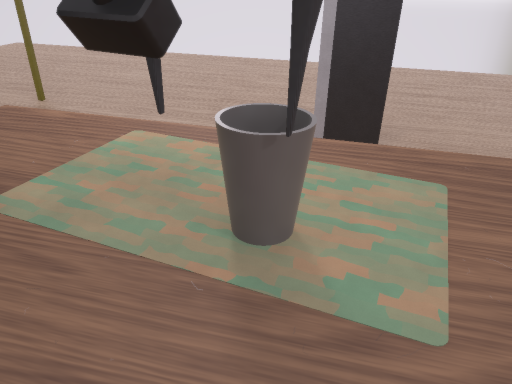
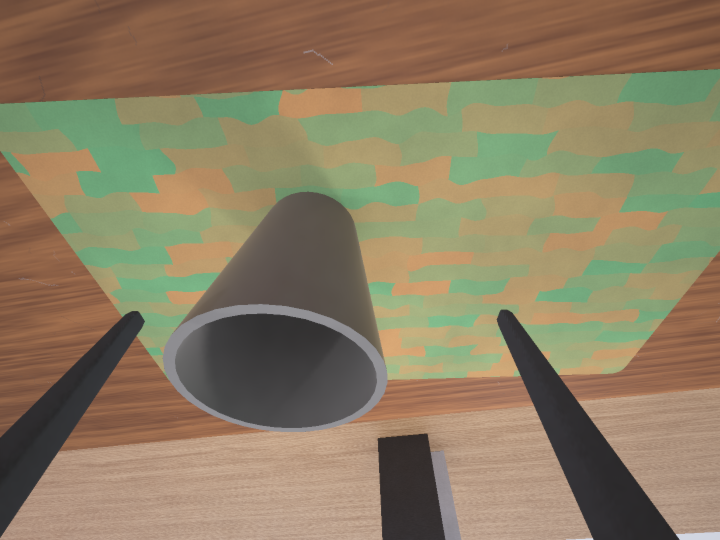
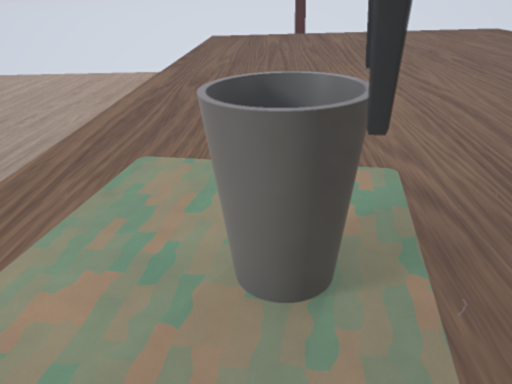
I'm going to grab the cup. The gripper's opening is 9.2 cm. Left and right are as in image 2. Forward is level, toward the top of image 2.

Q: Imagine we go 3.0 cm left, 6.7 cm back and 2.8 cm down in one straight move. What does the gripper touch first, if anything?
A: Nothing
